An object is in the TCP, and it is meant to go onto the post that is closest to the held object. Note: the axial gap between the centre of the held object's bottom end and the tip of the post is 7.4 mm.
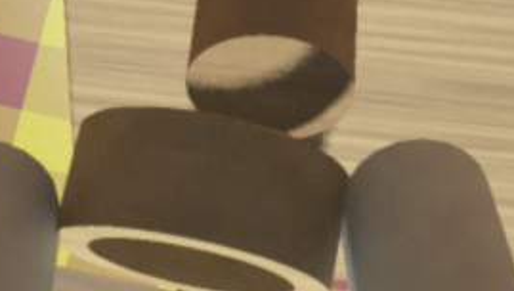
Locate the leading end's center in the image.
(214, 153)
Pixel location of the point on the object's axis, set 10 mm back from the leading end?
(192, 259)
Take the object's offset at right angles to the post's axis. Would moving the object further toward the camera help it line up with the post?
Yes
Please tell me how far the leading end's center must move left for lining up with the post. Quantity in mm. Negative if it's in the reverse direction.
-4
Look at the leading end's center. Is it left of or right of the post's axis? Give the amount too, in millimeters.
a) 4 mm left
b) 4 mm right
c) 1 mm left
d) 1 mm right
a
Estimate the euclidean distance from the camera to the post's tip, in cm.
12.8 cm
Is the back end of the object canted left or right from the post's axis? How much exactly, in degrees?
left, 6°
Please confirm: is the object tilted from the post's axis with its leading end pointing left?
no
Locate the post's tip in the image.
(269, 90)
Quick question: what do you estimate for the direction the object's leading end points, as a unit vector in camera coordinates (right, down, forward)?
[0.20, -0.92, 0.33]
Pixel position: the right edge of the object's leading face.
(349, 181)
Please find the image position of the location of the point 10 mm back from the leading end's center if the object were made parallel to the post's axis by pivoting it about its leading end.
(203, 248)
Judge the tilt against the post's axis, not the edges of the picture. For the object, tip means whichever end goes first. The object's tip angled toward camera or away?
toward
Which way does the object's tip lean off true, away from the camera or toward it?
Toward
